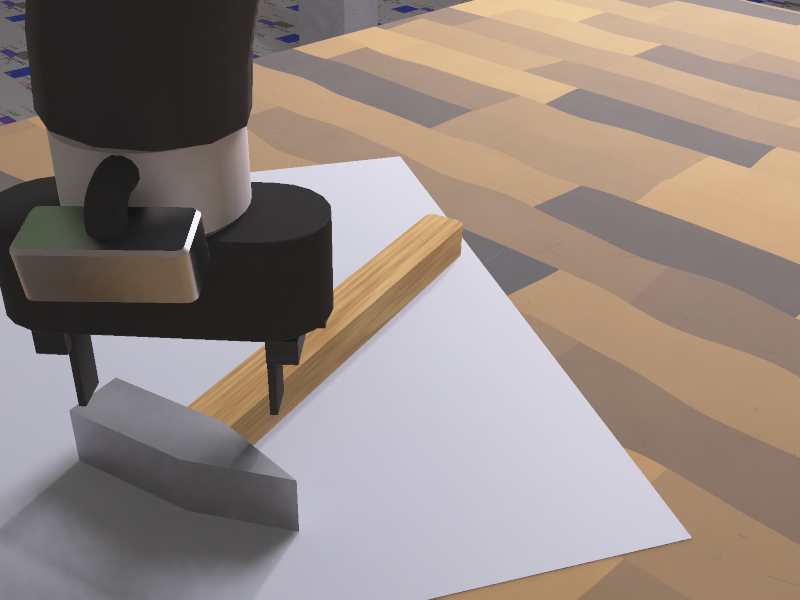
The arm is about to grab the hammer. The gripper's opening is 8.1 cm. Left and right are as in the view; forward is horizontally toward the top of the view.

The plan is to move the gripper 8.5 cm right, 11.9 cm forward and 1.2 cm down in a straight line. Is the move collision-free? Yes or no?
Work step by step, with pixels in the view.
Path of the gripper's tip: (182, 398) to (379, 286)
Height above the table: 4.0 cm to 2.9 cm
Nothing is in the way.
Answer: Yes
